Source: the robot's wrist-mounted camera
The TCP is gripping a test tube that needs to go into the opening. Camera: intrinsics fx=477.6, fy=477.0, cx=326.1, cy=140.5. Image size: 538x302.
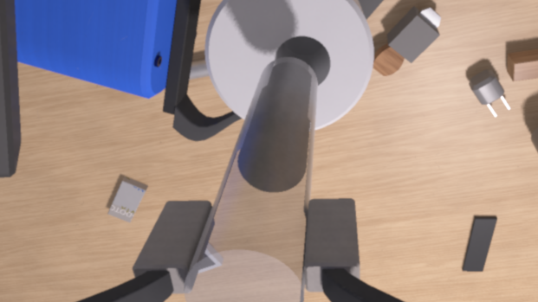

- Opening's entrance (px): (302, 63)
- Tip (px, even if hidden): (289, 83)
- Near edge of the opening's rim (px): (305, 36)
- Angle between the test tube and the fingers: 0°
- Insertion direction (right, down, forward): [-0.03, -0.47, 0.88]
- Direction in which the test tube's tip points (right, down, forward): [0.01, -0.47, 0.88]
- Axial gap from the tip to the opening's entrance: 15.6 mm
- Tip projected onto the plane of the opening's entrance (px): (290, 69)
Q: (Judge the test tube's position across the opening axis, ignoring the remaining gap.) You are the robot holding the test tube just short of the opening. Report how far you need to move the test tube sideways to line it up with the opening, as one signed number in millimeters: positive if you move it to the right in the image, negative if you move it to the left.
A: +4.4 mm
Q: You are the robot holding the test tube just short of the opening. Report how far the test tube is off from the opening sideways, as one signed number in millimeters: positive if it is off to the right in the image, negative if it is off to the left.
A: -4.4 mm
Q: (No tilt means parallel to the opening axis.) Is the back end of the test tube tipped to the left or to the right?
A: left
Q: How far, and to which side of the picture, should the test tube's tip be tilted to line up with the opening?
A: 2° to the left
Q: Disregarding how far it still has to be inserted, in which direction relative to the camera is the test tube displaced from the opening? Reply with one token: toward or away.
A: away
